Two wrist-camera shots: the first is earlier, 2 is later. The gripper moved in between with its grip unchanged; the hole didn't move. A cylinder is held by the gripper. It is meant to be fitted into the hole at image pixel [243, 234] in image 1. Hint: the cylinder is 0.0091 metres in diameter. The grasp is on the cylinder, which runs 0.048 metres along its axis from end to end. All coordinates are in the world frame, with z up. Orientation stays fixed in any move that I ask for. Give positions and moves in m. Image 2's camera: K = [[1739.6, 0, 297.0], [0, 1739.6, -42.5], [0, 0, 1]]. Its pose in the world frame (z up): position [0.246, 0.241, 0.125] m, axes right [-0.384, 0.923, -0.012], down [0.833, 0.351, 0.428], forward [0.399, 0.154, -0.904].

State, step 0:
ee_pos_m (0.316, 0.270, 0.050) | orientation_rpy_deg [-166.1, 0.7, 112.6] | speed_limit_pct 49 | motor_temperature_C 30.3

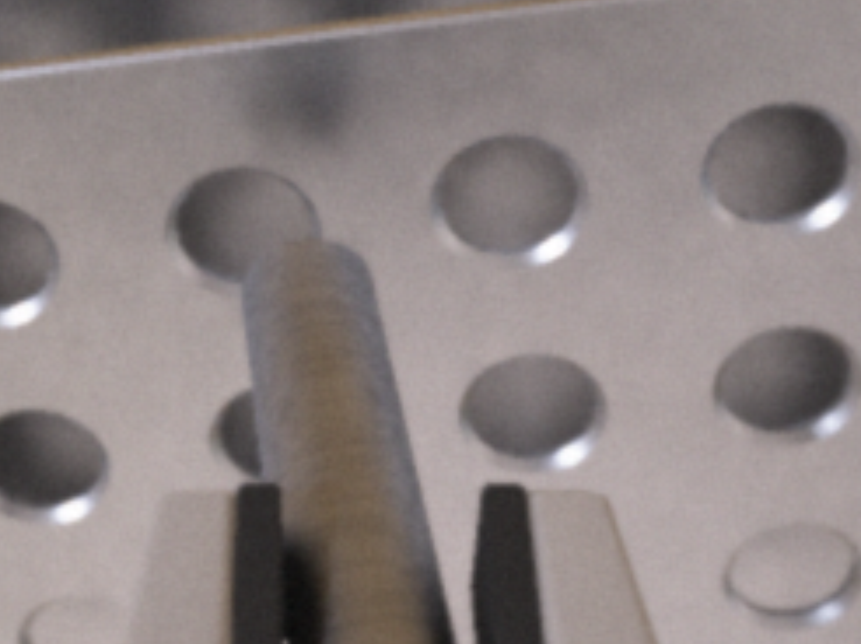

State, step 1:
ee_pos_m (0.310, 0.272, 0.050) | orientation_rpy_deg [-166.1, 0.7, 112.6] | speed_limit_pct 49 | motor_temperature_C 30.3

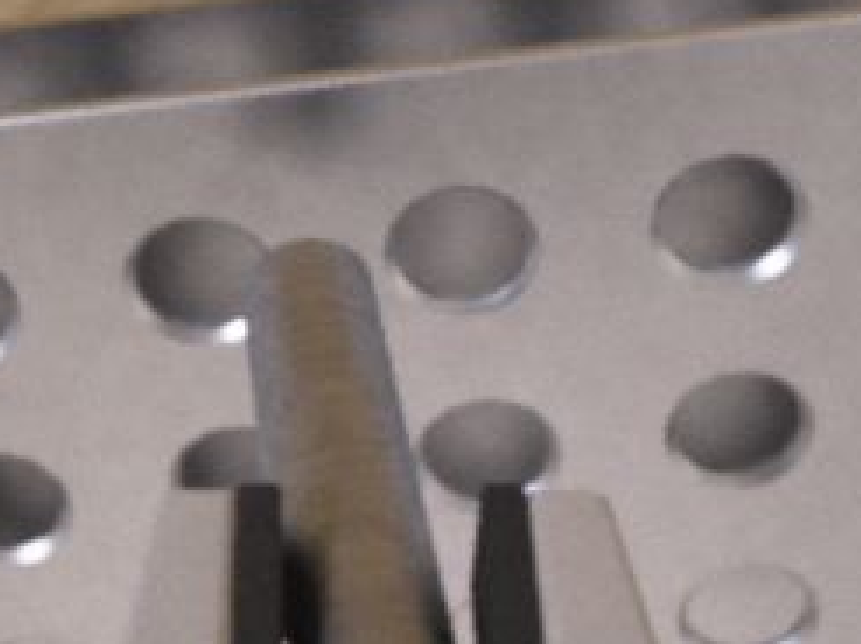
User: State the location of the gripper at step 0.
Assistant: (0.316, 0.270, 0.050)

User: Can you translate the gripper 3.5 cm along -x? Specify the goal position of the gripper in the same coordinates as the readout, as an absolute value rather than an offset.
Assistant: (0.275, 0.272, 0.050)
